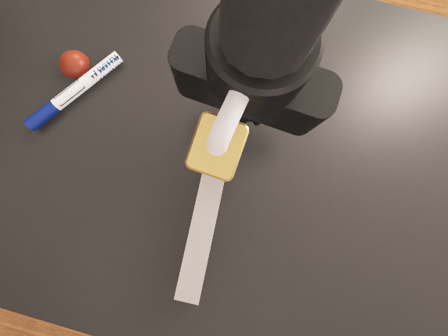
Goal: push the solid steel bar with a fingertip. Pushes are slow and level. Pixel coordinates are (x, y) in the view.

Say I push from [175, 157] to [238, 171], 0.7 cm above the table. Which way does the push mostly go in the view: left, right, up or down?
right

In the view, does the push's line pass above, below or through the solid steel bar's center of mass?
Above it

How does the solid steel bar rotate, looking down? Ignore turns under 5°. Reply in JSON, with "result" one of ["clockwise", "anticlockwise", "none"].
{"result": "clockwise"}
